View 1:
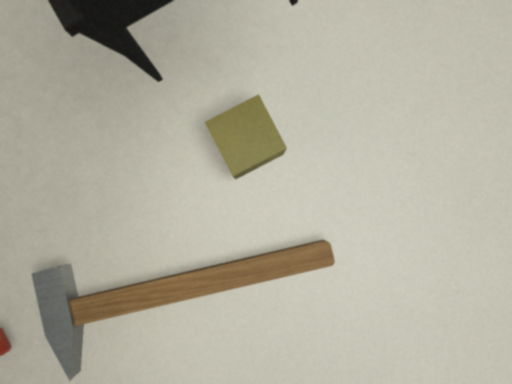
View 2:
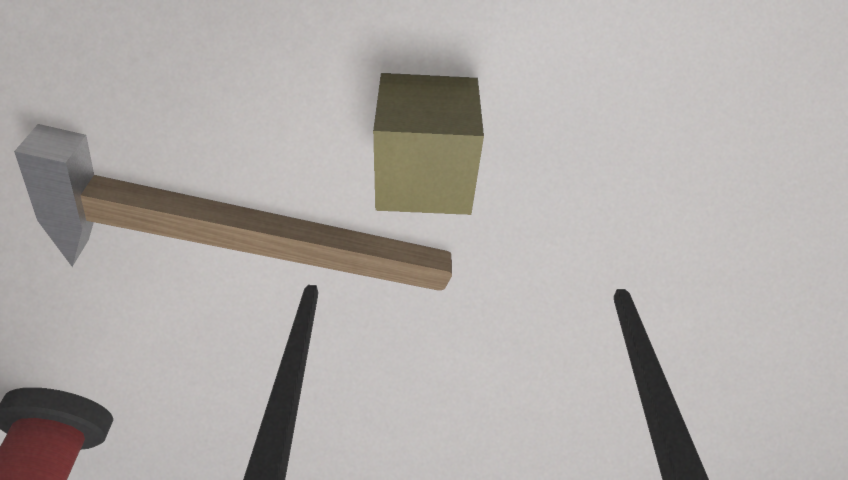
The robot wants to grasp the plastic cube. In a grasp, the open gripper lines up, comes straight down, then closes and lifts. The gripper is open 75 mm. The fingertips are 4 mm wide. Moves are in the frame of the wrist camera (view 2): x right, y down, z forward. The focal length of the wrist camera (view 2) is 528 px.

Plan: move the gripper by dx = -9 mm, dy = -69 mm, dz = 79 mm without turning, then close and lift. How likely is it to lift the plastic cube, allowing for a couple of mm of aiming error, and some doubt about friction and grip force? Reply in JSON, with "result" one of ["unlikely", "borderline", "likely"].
{"result": "borderline"}

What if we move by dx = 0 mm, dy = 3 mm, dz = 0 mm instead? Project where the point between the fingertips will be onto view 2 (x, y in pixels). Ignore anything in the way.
(465, 302)

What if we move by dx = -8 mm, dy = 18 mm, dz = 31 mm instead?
(432, 338)

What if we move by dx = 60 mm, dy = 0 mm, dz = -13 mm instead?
(735, 296)

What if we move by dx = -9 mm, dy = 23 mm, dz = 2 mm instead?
(428, 381)
